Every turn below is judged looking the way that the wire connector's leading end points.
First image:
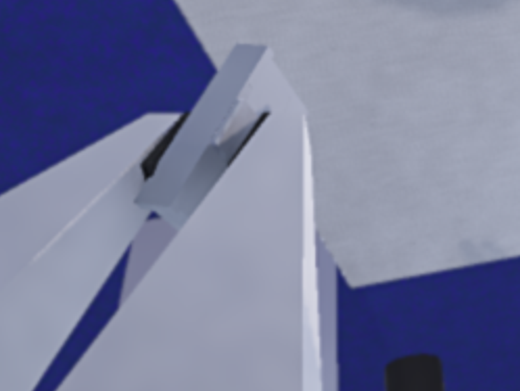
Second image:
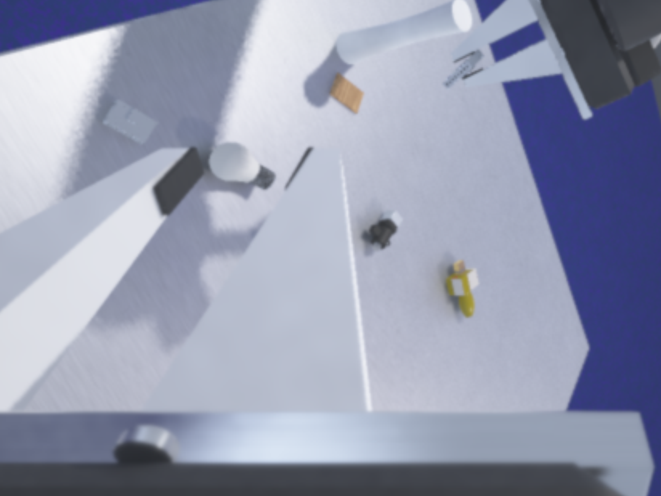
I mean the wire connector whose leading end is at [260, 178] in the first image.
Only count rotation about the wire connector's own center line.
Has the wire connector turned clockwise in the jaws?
Yes
